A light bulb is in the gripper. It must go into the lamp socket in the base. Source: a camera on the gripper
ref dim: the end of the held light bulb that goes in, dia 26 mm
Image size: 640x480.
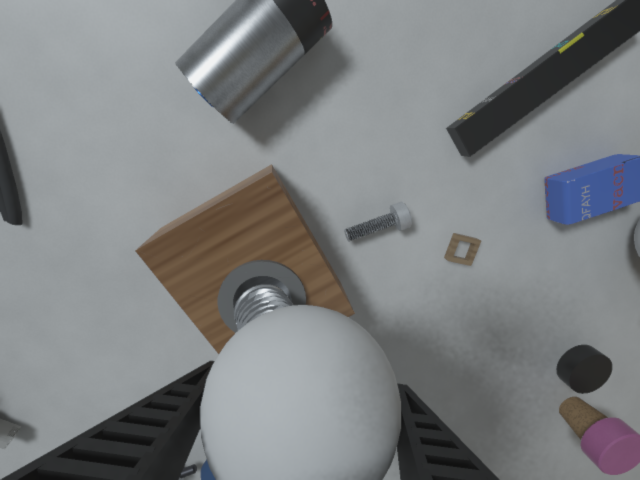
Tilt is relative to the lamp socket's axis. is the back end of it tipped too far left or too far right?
right

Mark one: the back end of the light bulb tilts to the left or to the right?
right

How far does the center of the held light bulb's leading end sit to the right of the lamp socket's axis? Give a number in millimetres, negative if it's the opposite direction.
0.0
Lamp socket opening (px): [262, 302]
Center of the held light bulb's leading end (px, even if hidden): [262, 309]
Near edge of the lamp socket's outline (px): [263, 275]
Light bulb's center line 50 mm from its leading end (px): [293, 382]
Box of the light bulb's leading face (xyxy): [235, 285, 287, 332]
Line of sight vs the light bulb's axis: 31°
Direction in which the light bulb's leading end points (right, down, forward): [-0.35, -0.29, 0.89]
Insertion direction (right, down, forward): [-0.14, -0.30, 0.94]
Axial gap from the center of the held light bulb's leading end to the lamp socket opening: 5.8 mm
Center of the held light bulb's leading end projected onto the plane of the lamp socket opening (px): [262, 302]
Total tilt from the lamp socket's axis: 13°
